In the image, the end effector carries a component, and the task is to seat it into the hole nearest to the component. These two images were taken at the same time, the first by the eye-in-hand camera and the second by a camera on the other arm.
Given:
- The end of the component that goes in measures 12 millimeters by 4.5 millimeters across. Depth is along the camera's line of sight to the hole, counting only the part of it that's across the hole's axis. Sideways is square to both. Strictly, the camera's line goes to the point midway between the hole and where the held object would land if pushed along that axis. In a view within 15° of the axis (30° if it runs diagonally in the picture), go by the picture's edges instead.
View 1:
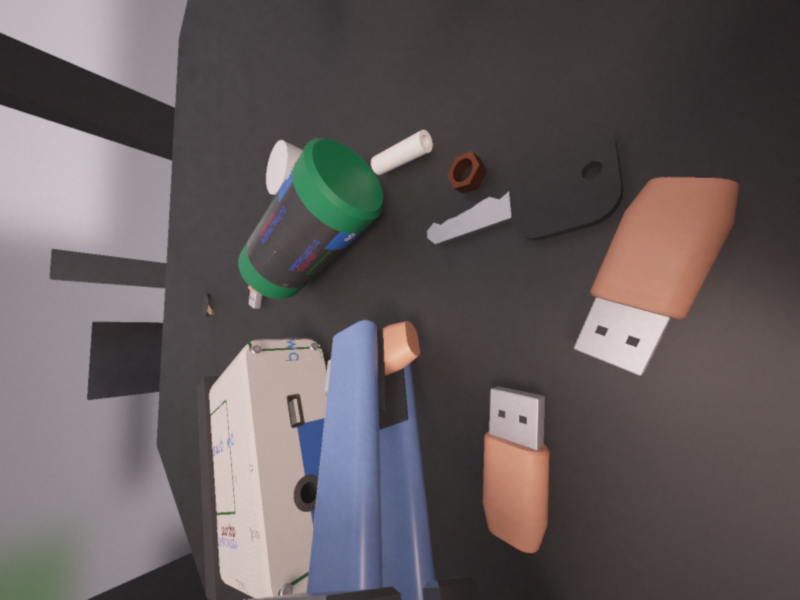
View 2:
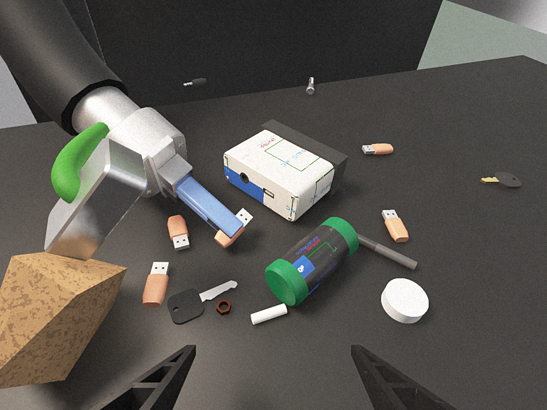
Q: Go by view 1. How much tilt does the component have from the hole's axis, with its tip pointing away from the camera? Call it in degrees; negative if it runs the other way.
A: -15.1
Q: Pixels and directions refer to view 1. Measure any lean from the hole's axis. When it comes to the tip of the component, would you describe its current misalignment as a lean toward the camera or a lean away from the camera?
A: Toward
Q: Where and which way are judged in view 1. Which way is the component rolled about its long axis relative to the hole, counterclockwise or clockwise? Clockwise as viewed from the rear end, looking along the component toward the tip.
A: Clockwise
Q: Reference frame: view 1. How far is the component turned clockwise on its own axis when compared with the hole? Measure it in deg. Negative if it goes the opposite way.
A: +24.1
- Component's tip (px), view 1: (330, 377)
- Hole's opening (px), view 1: (295, 410)
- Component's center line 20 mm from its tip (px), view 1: (373, 356)
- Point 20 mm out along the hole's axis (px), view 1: (317, 397)
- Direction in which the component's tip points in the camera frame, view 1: [-0.80, 0.44, 0.40]
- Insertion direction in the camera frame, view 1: [-0.64, 0.45, 0.62]
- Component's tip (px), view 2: (247, 213)
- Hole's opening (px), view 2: (268, 193)
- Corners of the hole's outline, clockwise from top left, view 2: (263, 188), (273, 194), (273, 198), (263, 191)
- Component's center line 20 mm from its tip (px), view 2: (232, 229)
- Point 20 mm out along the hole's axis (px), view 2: (253, 204)
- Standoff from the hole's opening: 32 mm
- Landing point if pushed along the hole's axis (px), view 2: (271, 194)
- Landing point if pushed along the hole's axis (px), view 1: (293, 401)
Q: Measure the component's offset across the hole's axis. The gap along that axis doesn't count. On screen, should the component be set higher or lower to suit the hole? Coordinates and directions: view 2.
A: higher
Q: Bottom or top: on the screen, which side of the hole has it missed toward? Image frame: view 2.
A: bottom
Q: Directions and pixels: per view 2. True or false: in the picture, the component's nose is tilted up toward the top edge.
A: True
